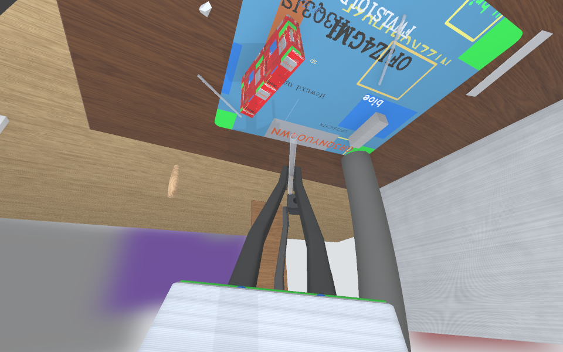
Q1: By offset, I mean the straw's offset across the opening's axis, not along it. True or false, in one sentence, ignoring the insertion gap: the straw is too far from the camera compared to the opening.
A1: True, it is too far from the camera.
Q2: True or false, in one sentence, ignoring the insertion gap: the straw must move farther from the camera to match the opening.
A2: False, it must not move farther from the camera.
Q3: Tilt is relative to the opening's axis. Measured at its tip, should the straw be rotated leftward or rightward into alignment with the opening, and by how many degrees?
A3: Rightward, 5°
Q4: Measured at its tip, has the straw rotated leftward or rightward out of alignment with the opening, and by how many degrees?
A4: Leftward, 5°
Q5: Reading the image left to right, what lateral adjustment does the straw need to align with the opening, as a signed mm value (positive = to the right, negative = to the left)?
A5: +5.9 mm
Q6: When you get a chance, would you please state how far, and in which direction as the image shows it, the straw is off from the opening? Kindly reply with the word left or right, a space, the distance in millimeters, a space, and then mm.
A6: left 5.9 mm
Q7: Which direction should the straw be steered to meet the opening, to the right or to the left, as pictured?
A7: It should be steered to the right.
